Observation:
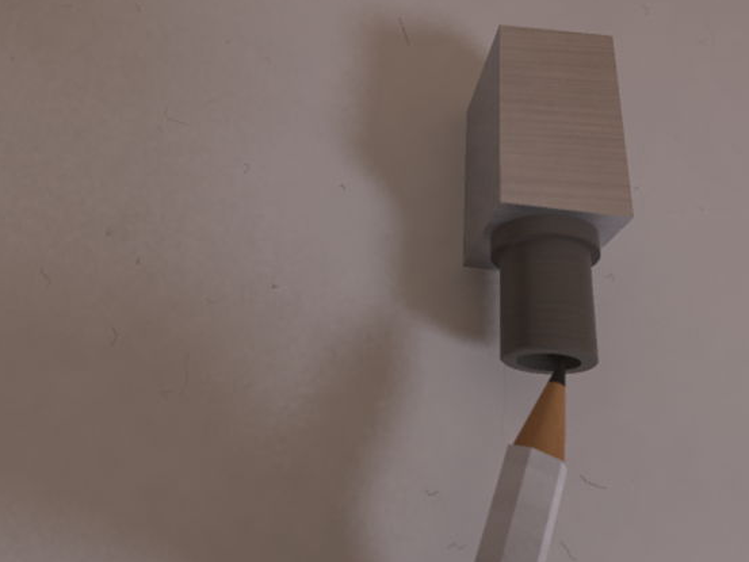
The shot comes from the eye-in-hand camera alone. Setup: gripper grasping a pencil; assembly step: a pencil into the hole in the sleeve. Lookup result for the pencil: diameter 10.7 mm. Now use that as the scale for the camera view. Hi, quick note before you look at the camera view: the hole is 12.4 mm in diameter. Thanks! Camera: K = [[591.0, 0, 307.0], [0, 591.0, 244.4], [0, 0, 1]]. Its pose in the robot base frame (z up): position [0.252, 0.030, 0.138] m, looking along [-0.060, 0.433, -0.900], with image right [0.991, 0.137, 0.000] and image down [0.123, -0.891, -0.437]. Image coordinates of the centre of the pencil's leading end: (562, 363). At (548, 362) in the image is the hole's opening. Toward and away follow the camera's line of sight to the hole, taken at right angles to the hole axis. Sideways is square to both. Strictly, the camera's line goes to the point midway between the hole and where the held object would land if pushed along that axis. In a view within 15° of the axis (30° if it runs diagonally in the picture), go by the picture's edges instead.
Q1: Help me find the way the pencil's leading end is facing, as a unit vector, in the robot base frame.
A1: [0.28, 0.96, 0.01]
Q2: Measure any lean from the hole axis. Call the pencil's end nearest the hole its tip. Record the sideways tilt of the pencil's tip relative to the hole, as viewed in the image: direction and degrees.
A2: Right, 15°
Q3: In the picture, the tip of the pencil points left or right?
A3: right
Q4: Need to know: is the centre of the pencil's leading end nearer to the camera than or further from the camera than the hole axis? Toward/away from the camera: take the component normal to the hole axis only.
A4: Nearer
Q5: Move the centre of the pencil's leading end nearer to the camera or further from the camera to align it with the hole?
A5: Further
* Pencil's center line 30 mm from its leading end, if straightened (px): (570, 538)
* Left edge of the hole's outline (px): (515, 361)
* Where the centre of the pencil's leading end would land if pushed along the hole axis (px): (561, 351)
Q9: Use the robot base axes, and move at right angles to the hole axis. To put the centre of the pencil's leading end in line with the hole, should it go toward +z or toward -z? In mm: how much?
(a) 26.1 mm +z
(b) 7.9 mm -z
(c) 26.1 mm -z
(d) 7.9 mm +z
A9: b
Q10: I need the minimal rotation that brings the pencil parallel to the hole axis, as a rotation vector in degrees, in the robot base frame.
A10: [-1, 0, 16]
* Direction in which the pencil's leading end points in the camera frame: [0.41, -0.83, 0.39]
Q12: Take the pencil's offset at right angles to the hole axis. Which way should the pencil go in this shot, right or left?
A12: It should go left.
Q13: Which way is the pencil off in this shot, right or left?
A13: It's off to the right.
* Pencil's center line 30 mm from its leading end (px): (520, 523)
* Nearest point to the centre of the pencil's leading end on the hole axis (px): (548, 373)
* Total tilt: 16 deg
